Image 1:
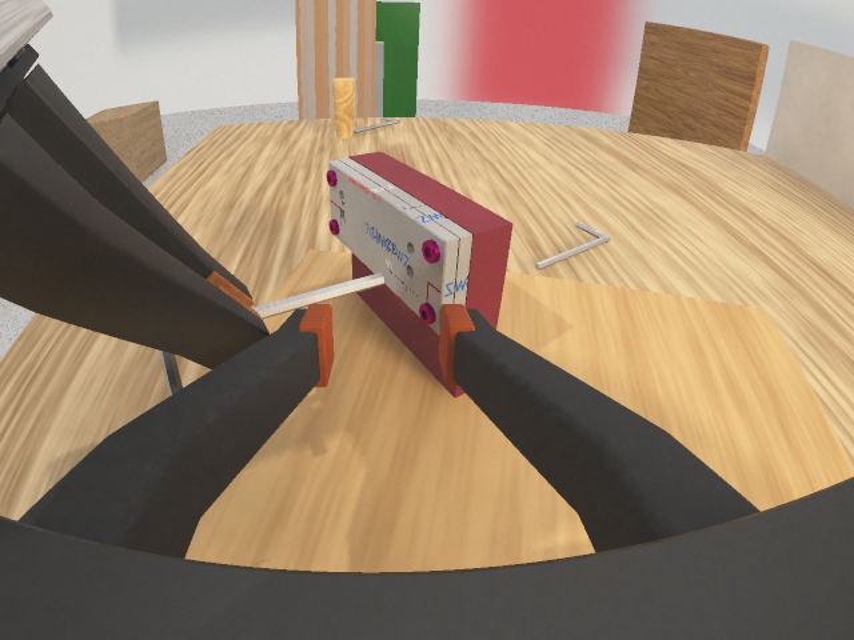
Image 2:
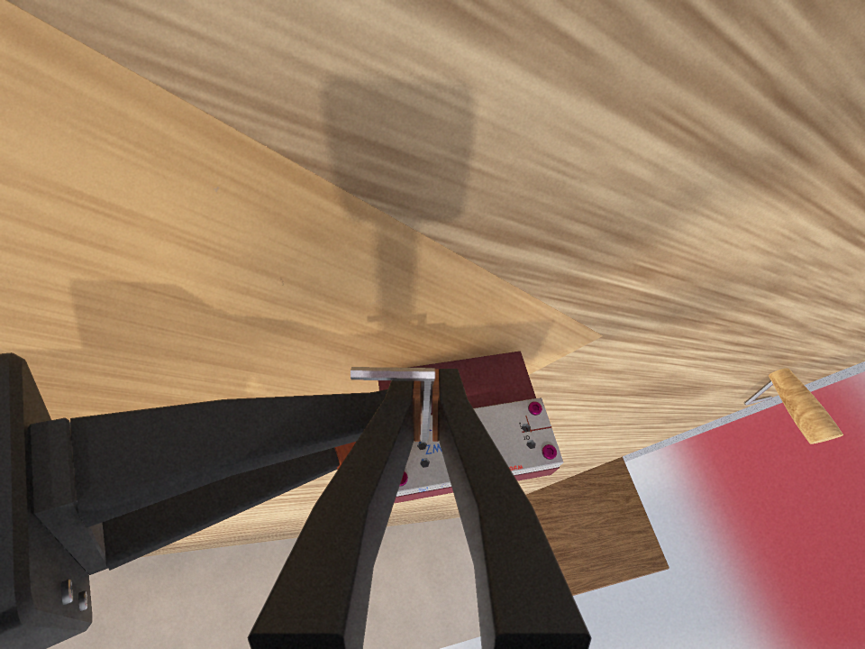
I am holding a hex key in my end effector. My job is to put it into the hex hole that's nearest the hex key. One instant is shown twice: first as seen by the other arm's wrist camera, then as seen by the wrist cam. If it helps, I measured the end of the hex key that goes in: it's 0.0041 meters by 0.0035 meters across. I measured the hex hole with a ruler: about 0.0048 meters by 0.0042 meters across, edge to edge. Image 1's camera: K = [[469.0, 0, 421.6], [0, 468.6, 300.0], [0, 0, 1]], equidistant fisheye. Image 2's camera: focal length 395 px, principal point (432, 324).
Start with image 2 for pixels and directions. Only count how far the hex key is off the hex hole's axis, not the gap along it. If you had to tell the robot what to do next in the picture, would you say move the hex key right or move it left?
I'd say move it left.
